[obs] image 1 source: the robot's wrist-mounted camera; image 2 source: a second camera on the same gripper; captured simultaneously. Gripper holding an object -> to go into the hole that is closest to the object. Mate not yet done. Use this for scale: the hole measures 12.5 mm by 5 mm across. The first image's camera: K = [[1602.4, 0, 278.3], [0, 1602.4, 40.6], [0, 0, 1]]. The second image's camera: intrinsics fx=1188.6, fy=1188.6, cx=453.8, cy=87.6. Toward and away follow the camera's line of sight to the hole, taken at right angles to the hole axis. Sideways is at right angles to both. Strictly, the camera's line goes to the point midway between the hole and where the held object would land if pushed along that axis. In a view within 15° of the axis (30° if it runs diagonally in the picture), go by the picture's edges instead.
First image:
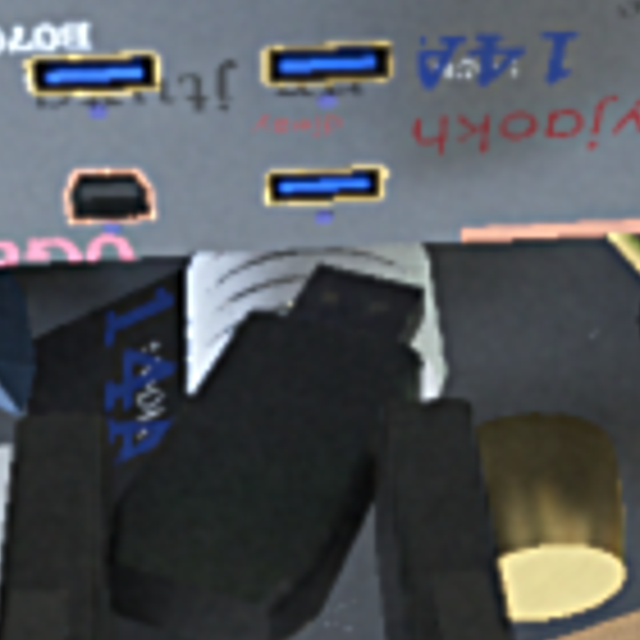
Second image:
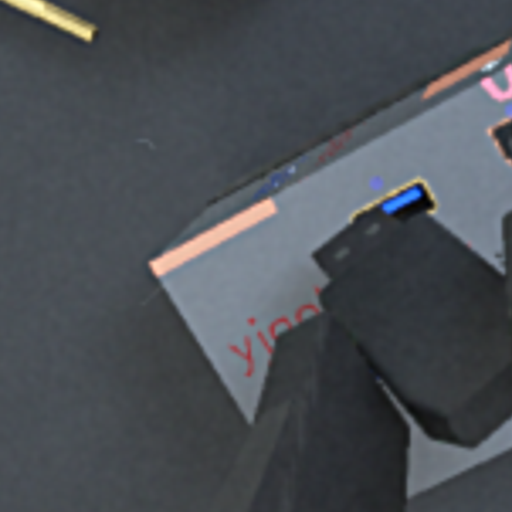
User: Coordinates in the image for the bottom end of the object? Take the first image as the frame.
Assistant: [370, 291]

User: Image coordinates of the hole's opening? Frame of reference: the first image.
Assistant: [324, 185]

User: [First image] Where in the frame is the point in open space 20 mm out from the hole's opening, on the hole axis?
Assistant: [340, 337]

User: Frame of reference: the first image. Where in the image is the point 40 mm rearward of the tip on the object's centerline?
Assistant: [224, 544]

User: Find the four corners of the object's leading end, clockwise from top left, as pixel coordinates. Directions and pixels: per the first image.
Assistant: [317, 261], [426, 285], [424, 321], [316, 296]

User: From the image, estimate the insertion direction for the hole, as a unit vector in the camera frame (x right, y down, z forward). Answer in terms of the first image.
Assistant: [-0.06, -0.71, 0.70]

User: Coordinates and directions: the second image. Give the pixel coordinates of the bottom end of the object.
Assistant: [351, 238]

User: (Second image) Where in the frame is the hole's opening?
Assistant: [394, 212]

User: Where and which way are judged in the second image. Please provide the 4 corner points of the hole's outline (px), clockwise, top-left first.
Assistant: [351, 217], [420, 179], [437, 207], [367, 244]

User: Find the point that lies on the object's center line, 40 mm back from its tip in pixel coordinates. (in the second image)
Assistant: [474, 361]

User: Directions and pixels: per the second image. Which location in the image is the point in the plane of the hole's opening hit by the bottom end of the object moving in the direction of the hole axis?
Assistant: [366, 212]

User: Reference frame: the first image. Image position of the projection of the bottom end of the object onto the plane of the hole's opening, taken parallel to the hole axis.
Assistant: [358, 195]

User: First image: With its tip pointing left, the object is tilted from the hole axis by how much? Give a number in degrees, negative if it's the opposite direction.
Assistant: -22

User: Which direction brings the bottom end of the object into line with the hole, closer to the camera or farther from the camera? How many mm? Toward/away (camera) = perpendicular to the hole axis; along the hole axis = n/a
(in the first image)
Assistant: closer, 2 mm

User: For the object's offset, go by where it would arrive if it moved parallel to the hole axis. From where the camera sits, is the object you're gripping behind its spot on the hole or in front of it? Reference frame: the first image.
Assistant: Behind

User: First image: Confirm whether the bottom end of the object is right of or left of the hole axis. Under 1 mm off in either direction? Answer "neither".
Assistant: right

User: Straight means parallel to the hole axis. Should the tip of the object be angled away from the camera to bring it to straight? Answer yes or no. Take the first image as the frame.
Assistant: no

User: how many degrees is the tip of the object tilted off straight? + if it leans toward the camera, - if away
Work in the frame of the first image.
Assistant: -22°
